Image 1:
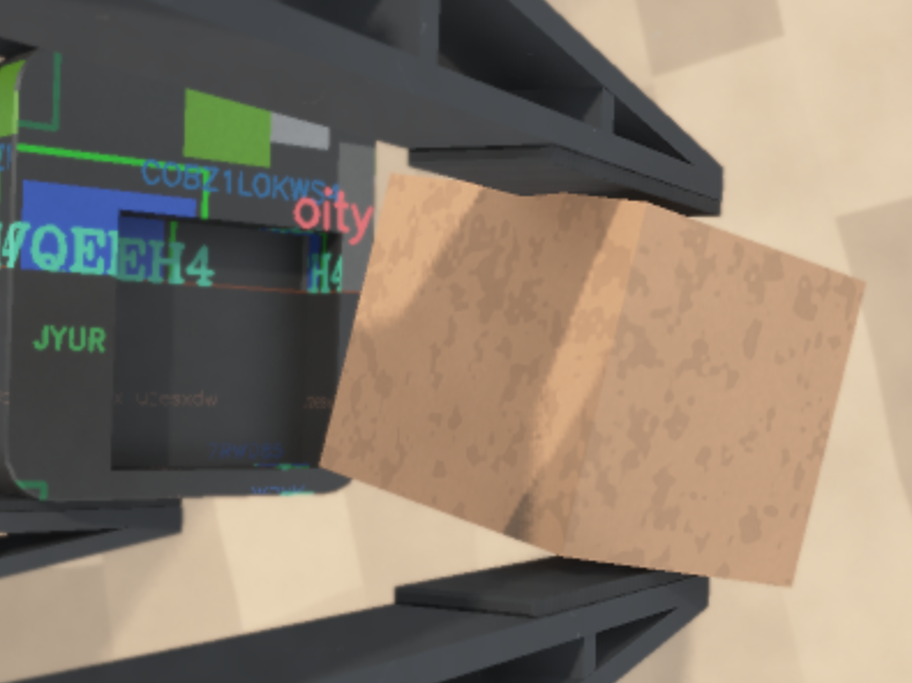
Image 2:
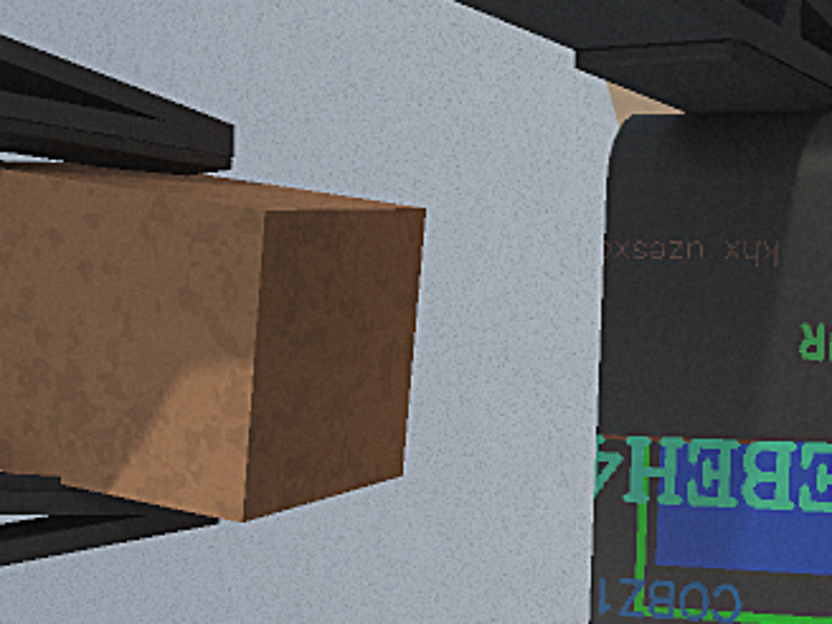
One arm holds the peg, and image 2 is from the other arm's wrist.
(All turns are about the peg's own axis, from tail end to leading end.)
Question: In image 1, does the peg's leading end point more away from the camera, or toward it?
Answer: Away
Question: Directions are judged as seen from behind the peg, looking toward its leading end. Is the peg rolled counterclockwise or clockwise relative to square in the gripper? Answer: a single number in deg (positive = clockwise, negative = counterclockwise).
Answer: 9
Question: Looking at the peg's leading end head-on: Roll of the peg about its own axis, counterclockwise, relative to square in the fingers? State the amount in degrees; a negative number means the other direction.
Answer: 9
